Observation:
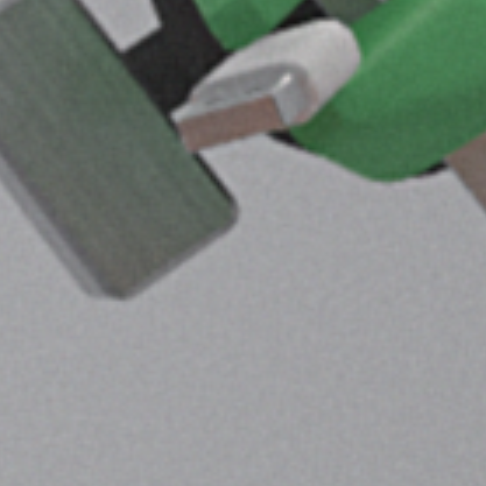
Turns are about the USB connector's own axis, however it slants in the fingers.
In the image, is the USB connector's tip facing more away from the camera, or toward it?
toward

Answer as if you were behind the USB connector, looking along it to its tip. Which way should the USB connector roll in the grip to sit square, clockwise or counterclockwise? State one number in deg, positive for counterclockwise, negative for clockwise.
-17

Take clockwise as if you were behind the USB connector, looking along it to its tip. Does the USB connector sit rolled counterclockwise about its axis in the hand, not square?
yes
